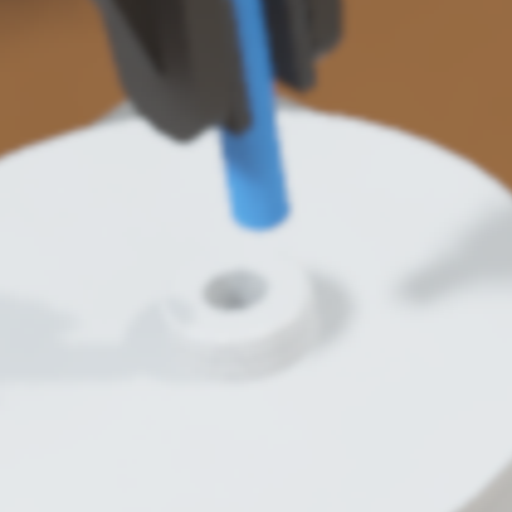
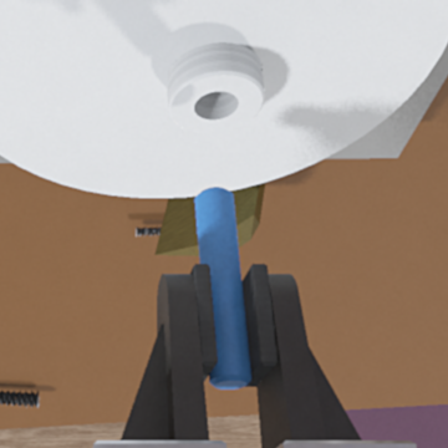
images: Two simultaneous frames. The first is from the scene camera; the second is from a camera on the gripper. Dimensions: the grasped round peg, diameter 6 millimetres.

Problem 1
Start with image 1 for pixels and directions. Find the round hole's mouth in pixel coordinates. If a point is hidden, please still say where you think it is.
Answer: (235, 290)
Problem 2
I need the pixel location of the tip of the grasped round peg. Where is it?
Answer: (262, 218)
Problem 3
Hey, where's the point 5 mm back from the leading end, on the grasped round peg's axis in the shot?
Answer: (255, 176)
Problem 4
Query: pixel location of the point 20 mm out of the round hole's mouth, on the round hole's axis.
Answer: (197, 127)
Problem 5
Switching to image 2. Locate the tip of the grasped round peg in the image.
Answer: (213, 194)
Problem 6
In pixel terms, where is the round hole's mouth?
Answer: (216, 105)
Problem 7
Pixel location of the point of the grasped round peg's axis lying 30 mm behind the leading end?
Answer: (229, 375)
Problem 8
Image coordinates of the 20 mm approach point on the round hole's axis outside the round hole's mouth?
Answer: (224, 216)
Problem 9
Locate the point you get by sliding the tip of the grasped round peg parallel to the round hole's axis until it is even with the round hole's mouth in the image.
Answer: (209, 132)
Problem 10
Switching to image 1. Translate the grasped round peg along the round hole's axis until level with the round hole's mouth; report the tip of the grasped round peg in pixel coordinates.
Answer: (283, 314)
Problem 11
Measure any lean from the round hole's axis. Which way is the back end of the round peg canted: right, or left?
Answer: It's canted right.
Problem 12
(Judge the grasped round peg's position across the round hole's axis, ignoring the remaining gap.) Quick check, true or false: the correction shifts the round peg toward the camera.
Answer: False
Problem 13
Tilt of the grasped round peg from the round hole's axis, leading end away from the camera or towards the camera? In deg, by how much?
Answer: Away, 1 degree
